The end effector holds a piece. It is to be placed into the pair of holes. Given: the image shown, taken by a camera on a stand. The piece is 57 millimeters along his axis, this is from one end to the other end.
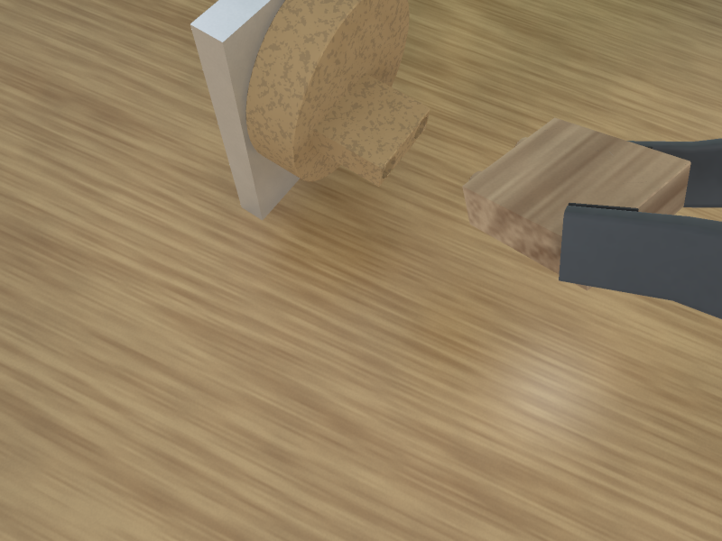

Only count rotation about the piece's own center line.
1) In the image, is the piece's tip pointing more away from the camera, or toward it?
Away
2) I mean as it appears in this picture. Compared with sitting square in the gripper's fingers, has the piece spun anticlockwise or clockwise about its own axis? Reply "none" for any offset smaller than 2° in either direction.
Anticlockwise
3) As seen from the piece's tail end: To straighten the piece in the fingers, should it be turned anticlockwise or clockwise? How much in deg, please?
21° clockwise
